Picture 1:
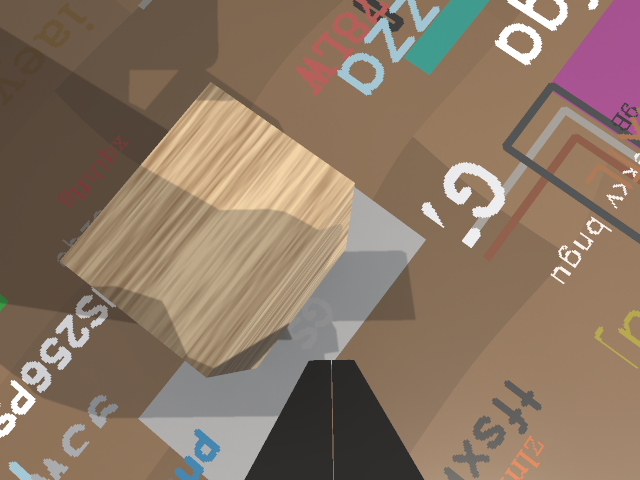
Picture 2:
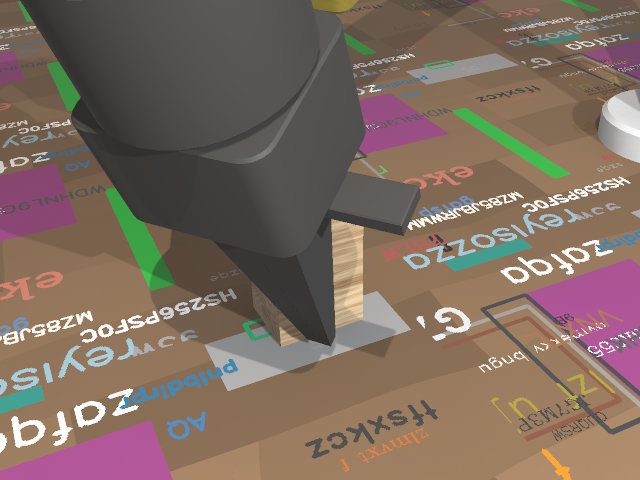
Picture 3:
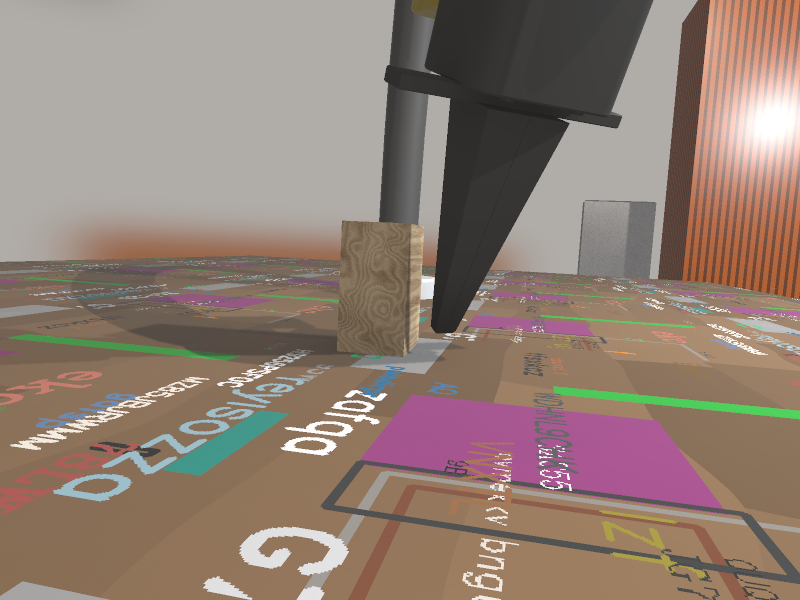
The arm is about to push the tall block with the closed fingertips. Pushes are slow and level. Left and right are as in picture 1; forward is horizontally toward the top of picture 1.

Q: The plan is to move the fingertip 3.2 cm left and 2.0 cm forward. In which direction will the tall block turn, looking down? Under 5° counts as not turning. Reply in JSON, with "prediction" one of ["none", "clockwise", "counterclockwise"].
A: {"prediction": "clockwise"}

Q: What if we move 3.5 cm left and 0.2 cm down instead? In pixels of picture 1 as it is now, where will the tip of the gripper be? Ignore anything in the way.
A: (201, 367)

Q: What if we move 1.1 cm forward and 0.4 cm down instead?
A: (331, 325)

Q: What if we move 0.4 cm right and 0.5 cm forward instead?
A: (345, 346)

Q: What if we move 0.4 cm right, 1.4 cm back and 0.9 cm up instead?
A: (349, 429)
